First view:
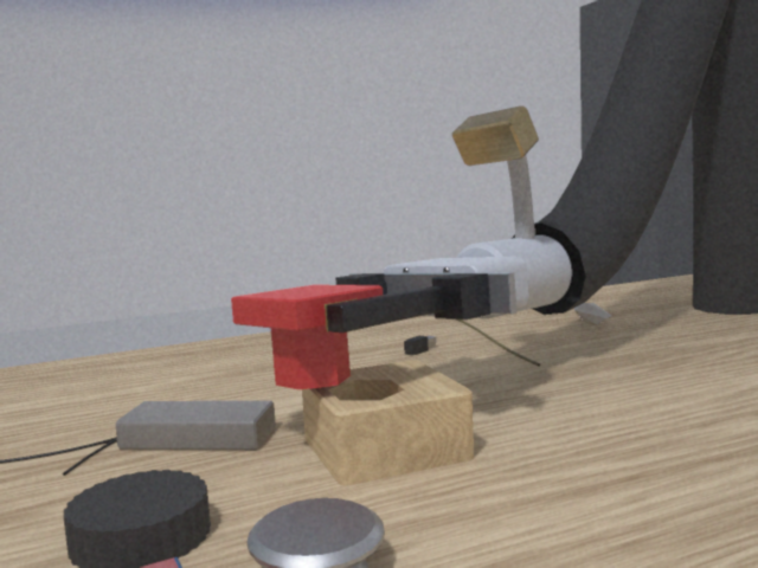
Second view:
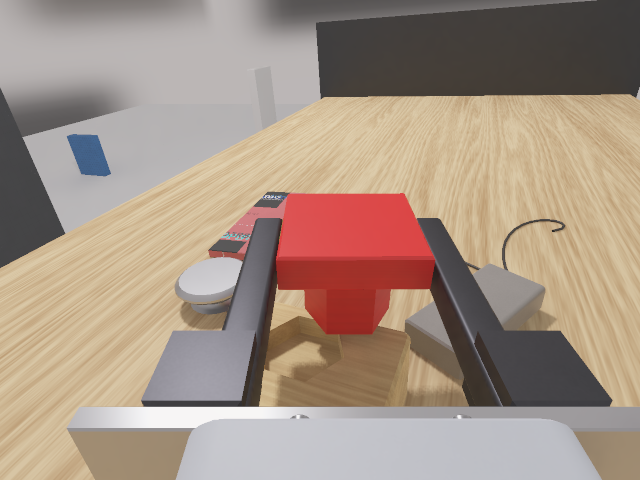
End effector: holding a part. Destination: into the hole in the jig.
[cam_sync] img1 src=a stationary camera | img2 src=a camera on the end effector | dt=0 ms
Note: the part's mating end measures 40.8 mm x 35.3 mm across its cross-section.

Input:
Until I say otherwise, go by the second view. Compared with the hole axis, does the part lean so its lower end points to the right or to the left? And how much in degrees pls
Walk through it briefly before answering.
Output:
Lower end at (346, 308)
30 mm back along its center line: (348, 256)
If it were straight, that would be at (344, 255)
The difference has a component of 4.0 px to the right
At about 2.24 px/mm, that's 4.0 / 2.24 = 1.8 mm
Its top leans asin(1.8 / 30) = 3° that way, so its lower end points to the left
=> 3° left
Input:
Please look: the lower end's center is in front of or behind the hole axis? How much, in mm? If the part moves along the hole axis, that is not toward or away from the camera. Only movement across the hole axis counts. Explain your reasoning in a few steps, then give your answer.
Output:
The second view: lower end at (346, 308), hole at (301, 345)
The first view: lower end at (313, 380), hole at (366, 389)
Let g be the gap along the axis, d the offset away from the second view's camera, and s the offset to the right in the second view
s ≈ 22.6 mm
In the second view it looks 14.2 mm out along the axis: 0.72 g + 0.7 d - 0.06 s = 14.2
In the first view it looks 6.5 mm out along the axis: 0.96 g - 0.21 d + 0.21 s = 6.5
Solving: g = 5.5 mm, d = 16.6 mm
=> 16.6 mm behind
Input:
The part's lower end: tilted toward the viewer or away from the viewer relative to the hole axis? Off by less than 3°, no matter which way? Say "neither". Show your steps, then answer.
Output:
If it were straight, the part would be seen about 50° from end-on
It's seen about 49° from end-on
Its top leans 50 - 49 = 1° toward the viewer, so its lower end points away from the viewer
=> neither
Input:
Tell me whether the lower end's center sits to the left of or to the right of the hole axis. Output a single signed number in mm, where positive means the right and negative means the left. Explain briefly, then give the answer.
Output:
Lower end at (346, 308), hole at (301, 345)
Gap along the axis ≈ 5.5 mm
Pushed straight in, it lands at (347, 316)
Its miss has a component of 47.8 px to the right
Scale that way ≈ 2.12 px/mm
Offset = 47.8 / 2.12 = 22.5 mm
=> 22.5
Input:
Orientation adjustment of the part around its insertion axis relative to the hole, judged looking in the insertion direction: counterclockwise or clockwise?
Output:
clockwise
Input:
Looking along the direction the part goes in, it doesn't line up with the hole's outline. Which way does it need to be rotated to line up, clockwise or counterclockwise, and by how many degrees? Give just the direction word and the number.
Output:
clockwise 24
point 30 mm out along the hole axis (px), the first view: (363, 334)
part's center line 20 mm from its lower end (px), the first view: (310, 343)
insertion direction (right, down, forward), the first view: [0.05, 0.99, 0.14]
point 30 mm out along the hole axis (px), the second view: (294, 292)
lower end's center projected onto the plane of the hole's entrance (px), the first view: (314, 390)
